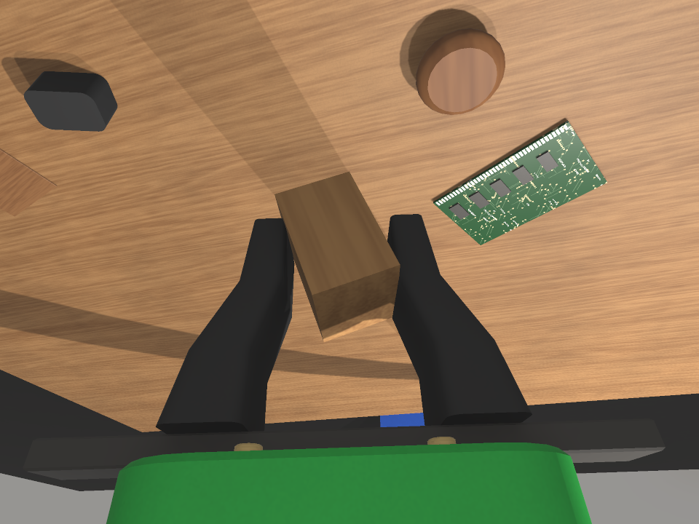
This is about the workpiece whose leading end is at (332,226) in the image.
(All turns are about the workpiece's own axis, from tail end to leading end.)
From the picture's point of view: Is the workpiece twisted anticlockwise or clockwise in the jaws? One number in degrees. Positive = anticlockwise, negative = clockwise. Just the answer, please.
18

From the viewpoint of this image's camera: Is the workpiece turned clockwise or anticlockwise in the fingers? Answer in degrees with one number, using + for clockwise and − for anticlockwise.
-18

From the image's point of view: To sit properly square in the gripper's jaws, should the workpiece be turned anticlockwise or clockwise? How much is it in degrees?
clockwise, 18 degrees

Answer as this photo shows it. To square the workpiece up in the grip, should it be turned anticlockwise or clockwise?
clockwise
